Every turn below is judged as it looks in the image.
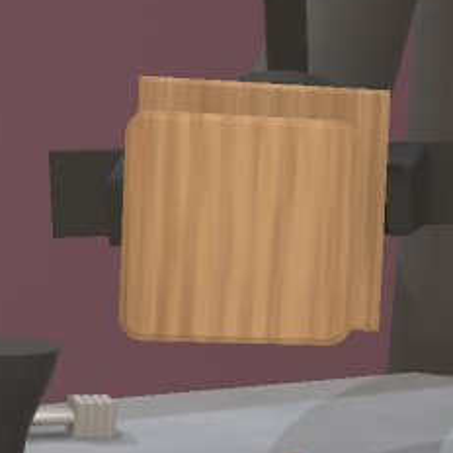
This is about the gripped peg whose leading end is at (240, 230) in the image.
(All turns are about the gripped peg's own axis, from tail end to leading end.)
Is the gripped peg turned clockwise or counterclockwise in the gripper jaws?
Clockwise
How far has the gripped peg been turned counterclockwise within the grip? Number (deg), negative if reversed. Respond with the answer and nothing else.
-4
